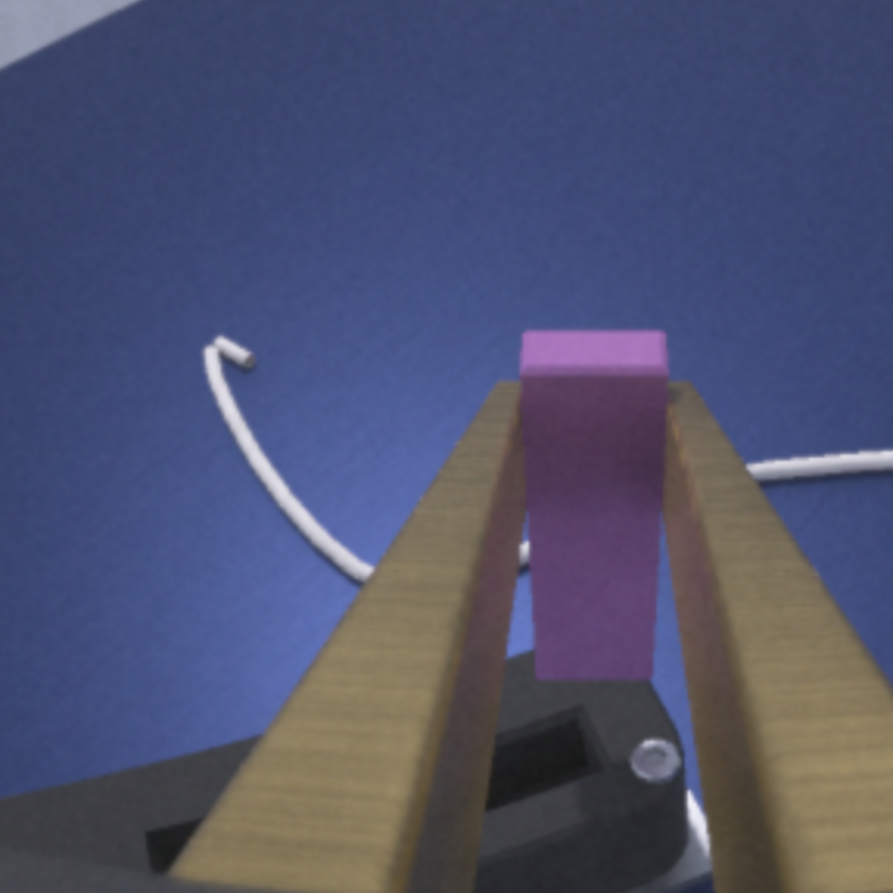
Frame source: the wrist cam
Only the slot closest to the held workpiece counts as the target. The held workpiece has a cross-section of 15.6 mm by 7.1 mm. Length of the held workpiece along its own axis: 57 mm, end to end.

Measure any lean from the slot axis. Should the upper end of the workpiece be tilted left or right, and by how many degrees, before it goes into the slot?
Left, 5 degrees

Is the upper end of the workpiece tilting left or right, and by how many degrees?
Right, 5 degrees

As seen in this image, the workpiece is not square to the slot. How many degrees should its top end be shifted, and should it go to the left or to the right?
5 degrees, to the left

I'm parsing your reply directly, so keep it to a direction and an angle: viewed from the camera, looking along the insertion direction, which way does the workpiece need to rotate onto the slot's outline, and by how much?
counterclockwise 22°

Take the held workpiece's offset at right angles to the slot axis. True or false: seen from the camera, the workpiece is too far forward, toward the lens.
False

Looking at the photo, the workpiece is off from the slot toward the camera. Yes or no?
No

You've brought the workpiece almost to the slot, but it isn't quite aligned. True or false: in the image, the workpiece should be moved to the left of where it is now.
True

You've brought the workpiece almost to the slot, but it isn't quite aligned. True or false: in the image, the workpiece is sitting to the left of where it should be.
False
